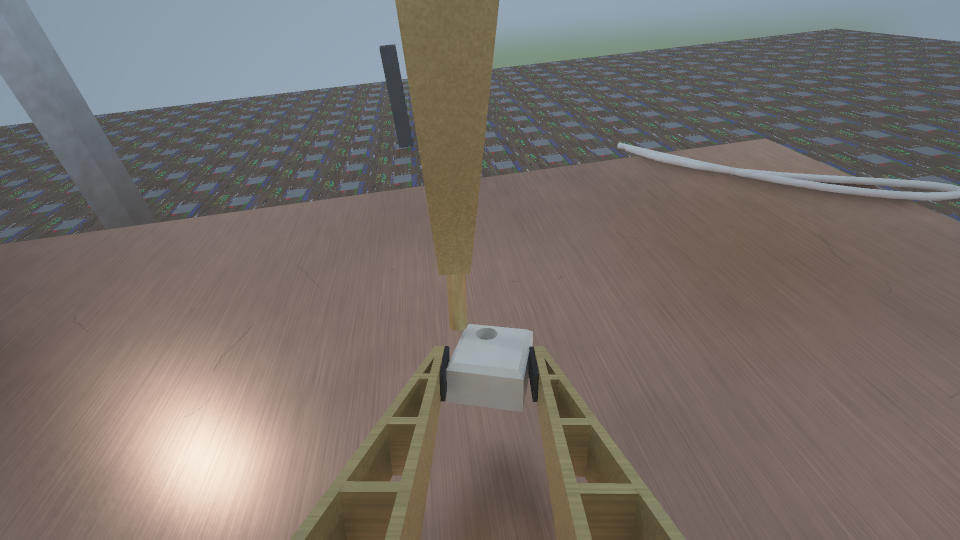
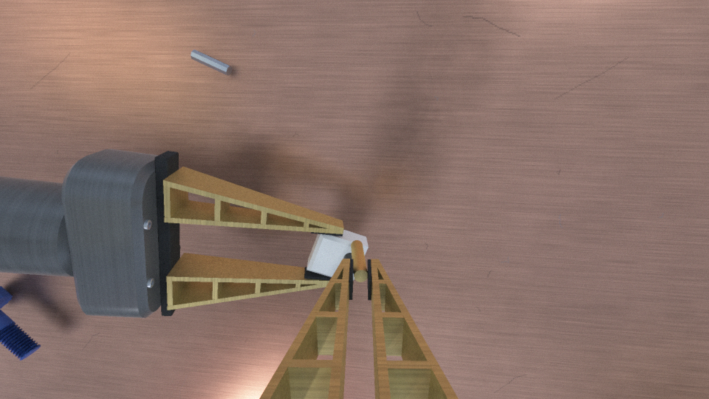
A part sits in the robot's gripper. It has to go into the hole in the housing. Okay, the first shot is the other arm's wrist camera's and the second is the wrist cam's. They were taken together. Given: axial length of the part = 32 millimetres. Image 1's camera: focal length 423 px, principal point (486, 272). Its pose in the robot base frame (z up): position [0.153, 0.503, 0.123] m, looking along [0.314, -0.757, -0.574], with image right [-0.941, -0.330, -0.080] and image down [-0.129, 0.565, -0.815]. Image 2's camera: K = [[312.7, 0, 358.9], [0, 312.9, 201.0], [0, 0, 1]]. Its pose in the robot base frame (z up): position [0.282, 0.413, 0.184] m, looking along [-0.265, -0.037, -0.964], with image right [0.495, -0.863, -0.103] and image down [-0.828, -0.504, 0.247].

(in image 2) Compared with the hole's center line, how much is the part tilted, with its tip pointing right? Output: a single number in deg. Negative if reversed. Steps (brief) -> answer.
Tip at (356, 245)
30 mm back along its center line: (360, 274)
If it were straight, that would be at (360, 274)
The difference has a component of 0.1 px right
At about 2.02 px/mm, that's 0.1 / 2.02 = 0.0 mm
Its tail end leans asin(0.0 / 30) = 0° that way
So: 0

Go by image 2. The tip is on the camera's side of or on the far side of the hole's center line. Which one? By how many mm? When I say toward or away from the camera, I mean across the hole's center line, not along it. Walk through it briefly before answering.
Image 2: tip at (356, 245), hole at (350, 258)
Image 1: tip at (458, 325), hole at (486, 333)
Let g be the gap along the axis, d the offset away from image 2's camera, and s the offset to the right in image 2
s ≈ 4.6 mm
In image 2 it looks -7.4 mm out along the axis: 0.51 g + 0.86 d - 0.02 s = -7.4
In image 1 it looks 3.1 mm out along the axis: 0.84 g + 0.14 d + 0.52 s = 3.1
Solving: g = 2.5 mm, d = -10.0 mm
So: 10.0 mm to the camera's side
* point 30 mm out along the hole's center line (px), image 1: (485, 261)
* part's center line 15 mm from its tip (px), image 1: (456, 291)
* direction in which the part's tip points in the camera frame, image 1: [0.01, 0.91, 0.41]
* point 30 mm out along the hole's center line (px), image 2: (353, 288)
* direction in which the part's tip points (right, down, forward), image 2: [-0.07, -0.34, 0.94]
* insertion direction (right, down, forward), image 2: [-0.07, -0.34, 0.94]
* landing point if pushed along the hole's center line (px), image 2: (356, 243)
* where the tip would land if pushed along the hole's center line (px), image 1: (458, 331)

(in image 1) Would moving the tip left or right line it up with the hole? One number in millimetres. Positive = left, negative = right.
-10.7

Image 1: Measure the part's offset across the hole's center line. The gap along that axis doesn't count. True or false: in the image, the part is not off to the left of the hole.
False
